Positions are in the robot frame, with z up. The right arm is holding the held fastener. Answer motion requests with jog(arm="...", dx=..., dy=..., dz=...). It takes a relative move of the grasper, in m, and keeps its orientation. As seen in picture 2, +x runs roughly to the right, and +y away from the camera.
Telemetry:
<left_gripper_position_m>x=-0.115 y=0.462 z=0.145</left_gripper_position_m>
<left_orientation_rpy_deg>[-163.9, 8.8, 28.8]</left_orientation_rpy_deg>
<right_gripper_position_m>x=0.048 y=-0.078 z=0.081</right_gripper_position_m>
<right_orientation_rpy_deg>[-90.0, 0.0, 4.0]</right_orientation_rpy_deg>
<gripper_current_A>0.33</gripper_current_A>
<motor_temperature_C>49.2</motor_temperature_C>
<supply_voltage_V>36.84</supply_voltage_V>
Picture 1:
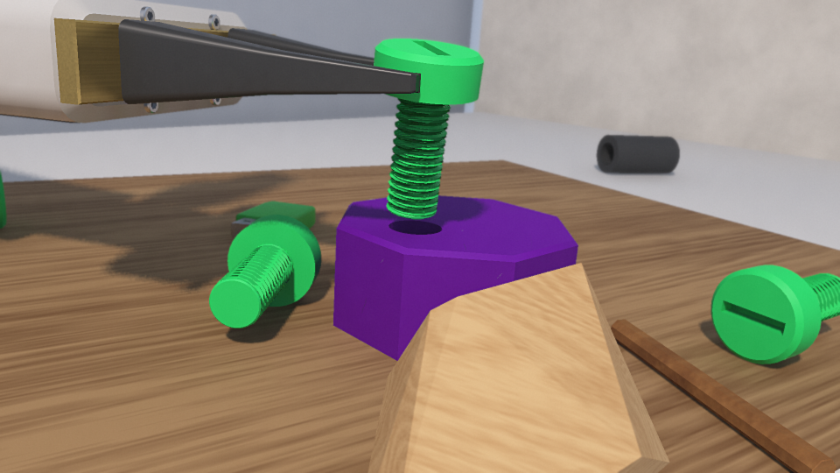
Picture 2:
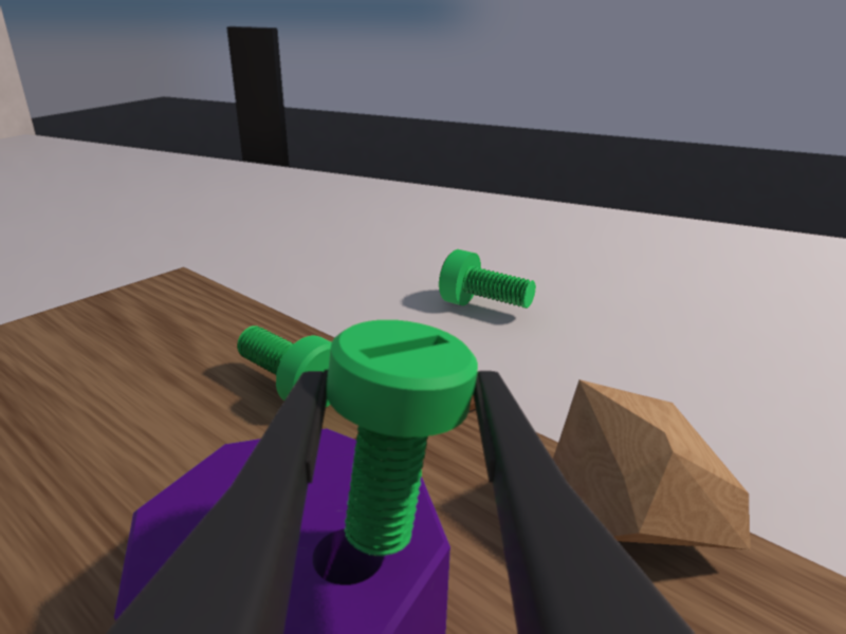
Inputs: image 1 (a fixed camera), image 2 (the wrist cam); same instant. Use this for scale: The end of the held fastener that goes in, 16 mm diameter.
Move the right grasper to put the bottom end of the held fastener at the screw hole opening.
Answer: jog(arm="right", dx=-0.007, dy=-0.001, dz=-0.007)
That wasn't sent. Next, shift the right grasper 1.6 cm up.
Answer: jog(arm="right", dx=0.000, dy=0.000, dz=0.016)
